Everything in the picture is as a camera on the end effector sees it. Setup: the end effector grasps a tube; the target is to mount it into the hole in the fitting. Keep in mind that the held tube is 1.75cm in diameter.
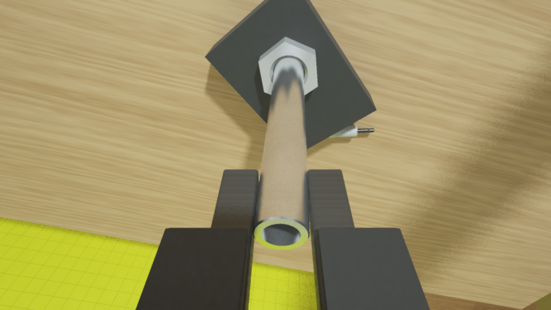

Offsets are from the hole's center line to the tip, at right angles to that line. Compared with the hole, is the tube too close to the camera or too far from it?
Too close
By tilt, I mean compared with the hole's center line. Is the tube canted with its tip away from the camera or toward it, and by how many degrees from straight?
Tip toward the camera, 3°
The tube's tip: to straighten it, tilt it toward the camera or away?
Away, by 3°.
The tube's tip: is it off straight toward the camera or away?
Toward, by 3°.
